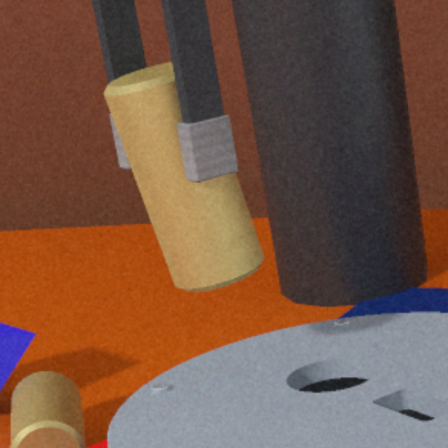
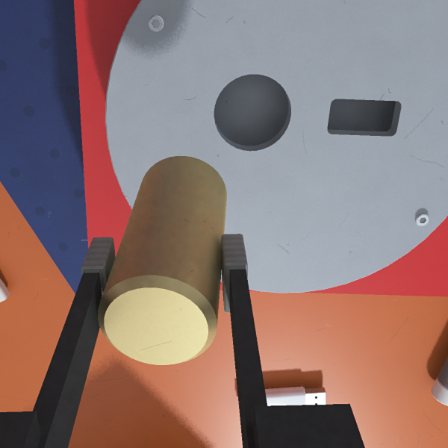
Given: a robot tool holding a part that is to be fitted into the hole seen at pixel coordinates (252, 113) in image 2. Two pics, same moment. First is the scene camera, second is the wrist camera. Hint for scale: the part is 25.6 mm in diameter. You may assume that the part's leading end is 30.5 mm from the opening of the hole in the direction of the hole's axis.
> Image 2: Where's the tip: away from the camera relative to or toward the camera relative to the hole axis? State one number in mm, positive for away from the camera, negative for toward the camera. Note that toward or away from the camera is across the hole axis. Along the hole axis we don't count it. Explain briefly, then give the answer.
Image 2: tip at [184, 192], hole at [252, 113]
Image 1: tip at [221, 275], hole at [332, 374]
Let g be the gap along the axis, d the offset away from image 2's camera, and s the offset to the right in image 2
s ≈ -24.3 mm
In image 2 it looks 14.1 mm out along the axis: 0.26 g + 0.94 d + 0.24 s = 14.1
In image 1 it looks 31.8 mm out along the axis: 0.94 g - 0.24 d - 0.26 s = 31.8
Solving: g = 30.4 mm, d = 12.8 mm
Final answer: 12.8
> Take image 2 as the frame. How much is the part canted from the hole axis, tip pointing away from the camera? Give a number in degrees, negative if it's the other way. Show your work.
Tip at [184, 192]
50 mm back along its center line: [161, 303]
If it were straight, that would be at [179, 278]
The difference has a component of 23.9 px away from the camera
At about 3.92 px/mm, that's 23.9 / 3.92 = 6.1 mm
Its tail end leans asin(6.1 / 50) = 7° that way, so its tip points toward the camera
Final answer: -7
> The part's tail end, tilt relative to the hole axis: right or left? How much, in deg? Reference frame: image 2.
6° left
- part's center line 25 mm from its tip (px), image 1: [191, 191]
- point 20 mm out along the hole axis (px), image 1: [322, 308]
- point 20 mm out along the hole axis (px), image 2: [258, 130]
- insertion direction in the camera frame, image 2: [-0.01, -0.44, 0.90]
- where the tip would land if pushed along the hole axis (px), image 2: [186, 159]
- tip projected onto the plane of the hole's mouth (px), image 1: [239, 376]
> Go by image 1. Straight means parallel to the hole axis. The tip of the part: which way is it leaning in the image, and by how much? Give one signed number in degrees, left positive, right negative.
-9°
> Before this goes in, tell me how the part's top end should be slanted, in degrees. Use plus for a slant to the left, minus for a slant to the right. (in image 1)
-9°
